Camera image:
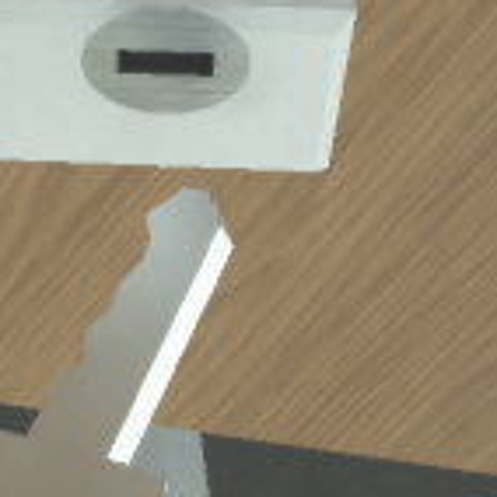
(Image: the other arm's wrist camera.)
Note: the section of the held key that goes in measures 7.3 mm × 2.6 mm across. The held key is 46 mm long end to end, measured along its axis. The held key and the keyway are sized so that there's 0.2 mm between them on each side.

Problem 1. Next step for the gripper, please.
Tilt the held key's back end 24° right and 4° to the near side, pivoting on its tip. Turn it 24° clockwise, as seen from its back end. Move the held key 3 mm left and 9 mm to the near side. Then push it straight in.
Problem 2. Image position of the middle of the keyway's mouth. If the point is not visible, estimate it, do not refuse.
[165, 62]
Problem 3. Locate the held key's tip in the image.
[201, 199]
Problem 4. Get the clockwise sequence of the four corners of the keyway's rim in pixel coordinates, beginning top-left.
[117, 48], [215, 52], [213, 76], [116, 72]
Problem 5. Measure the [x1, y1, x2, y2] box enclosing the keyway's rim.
[116, 48, 215, 76]
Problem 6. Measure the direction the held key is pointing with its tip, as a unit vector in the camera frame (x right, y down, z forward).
[0.42, -0.71, 0.57]
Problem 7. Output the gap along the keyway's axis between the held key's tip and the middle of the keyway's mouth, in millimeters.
7
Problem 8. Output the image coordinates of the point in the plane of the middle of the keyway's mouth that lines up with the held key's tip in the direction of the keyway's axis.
[201, 132]
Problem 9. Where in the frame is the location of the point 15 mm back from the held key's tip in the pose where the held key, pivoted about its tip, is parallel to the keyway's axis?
[202, 369]
